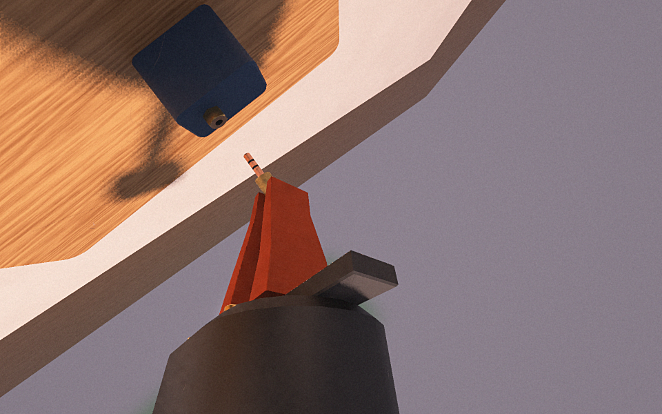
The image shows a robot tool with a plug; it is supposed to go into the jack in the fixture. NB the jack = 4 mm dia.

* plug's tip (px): (245, 154)
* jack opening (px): (219, 122)
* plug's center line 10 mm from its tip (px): (257, 170)
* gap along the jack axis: 19.5 mm
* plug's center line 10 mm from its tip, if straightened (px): (258, 169)
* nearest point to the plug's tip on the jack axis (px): (243, 153)
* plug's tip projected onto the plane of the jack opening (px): (222, 124)

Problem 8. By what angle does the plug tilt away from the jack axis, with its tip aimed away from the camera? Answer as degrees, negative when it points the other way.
-1.9

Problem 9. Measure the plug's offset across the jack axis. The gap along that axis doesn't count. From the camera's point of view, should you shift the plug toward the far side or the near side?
The near side

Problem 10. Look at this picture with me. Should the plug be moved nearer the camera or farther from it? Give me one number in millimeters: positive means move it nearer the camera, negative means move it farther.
+3.1 mm

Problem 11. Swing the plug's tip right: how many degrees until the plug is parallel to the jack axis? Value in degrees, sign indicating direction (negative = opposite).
-1.9
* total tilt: 2.7°
